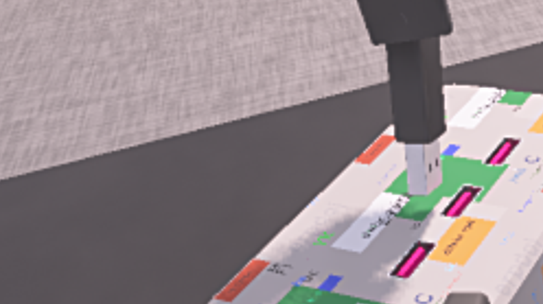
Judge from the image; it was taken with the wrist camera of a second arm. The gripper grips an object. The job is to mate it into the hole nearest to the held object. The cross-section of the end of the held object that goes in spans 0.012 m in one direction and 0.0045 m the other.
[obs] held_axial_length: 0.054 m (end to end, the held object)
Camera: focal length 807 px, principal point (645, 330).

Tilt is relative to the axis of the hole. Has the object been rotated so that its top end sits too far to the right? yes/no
yes
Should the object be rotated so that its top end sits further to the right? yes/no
no
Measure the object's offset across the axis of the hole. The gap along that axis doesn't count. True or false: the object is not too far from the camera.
True
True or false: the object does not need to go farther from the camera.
False
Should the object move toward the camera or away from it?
away
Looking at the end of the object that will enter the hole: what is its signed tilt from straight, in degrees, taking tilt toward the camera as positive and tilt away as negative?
17°
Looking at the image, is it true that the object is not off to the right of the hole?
Yes
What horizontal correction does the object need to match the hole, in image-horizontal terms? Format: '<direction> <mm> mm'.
right 7.1 mm
